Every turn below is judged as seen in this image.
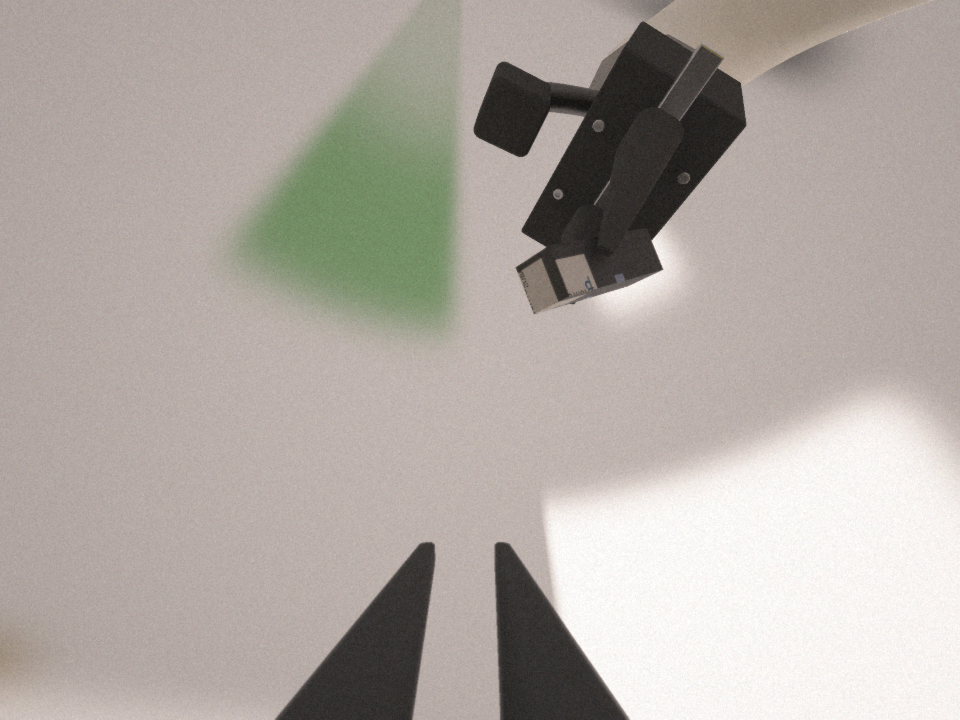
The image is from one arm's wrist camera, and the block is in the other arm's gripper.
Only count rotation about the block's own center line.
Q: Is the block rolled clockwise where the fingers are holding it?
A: Yes
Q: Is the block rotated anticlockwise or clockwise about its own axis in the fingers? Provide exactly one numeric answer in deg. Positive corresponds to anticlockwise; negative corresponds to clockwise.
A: -22
